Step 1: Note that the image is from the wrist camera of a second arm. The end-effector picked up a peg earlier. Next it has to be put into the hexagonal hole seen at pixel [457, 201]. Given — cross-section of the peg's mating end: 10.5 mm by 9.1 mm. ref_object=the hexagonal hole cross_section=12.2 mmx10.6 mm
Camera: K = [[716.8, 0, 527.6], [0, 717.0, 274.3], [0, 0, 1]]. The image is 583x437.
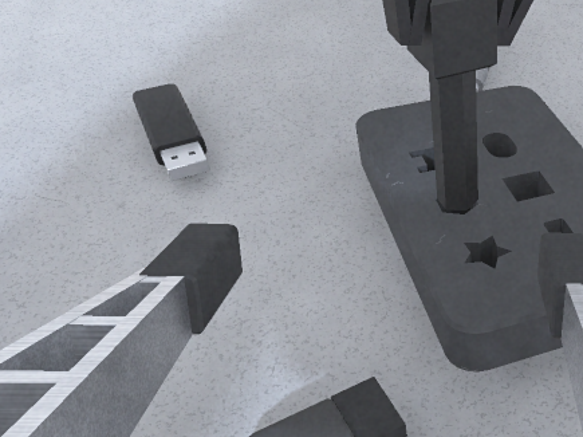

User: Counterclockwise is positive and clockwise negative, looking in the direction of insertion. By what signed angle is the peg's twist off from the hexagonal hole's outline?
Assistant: +7°
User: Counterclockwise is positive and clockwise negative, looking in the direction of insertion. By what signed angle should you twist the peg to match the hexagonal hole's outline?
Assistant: -7°
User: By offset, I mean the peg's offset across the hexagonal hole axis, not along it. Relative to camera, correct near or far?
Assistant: Far
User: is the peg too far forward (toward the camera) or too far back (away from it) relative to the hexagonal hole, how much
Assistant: too far forward, 13.8 mm
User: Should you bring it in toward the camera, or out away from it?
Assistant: Out away from it
